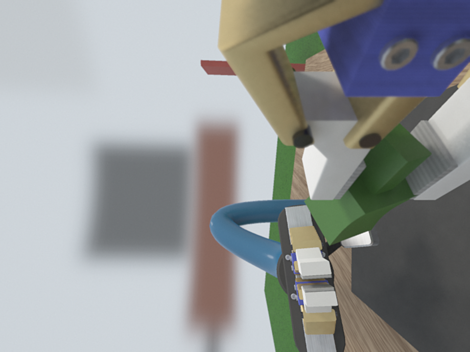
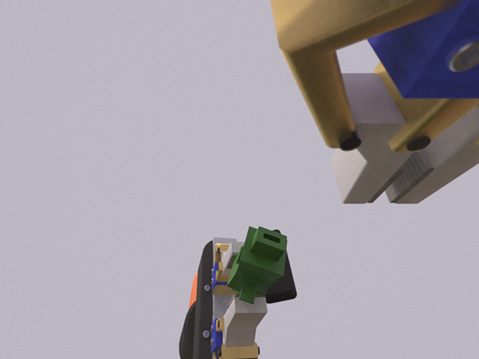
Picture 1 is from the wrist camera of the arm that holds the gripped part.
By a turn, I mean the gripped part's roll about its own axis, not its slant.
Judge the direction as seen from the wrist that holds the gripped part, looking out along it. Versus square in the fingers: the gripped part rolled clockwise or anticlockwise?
anticlockwise

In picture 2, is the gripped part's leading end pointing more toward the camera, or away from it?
toward

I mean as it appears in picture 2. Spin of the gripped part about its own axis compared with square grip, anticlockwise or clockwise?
clockwise

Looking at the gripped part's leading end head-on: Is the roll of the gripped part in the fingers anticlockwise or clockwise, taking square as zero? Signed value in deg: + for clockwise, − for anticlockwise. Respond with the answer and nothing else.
19

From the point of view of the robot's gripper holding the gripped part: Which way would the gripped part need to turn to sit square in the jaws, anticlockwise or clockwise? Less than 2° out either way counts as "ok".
clockwise
